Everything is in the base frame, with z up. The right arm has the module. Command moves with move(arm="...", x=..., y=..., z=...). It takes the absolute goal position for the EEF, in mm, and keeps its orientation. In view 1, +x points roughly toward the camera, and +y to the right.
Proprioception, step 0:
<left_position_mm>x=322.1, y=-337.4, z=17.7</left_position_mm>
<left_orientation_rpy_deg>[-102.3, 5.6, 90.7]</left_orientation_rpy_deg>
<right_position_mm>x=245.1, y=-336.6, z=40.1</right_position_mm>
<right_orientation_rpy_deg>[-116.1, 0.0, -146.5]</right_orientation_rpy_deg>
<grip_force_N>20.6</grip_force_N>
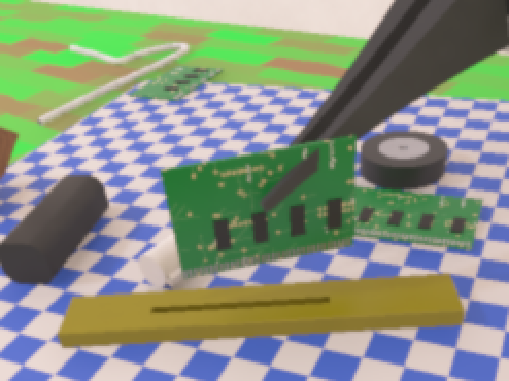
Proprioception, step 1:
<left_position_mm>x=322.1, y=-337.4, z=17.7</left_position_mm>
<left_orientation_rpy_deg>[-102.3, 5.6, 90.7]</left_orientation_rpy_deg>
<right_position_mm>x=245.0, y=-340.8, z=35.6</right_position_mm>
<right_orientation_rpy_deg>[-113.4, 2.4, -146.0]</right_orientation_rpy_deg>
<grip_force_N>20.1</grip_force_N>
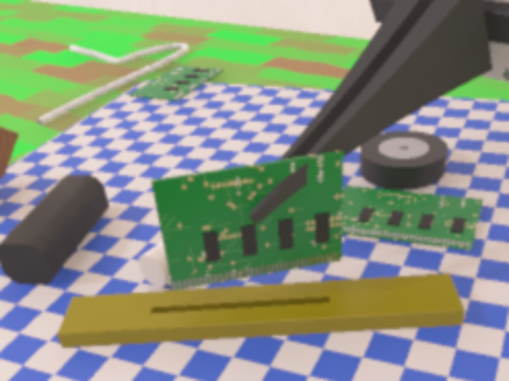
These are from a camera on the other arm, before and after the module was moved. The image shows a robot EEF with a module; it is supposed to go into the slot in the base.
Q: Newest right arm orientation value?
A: [-113.4, 2.4, -146.0]
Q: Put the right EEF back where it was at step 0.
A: move(arm="right", x=245.1, y=-336.6, z=40.1)
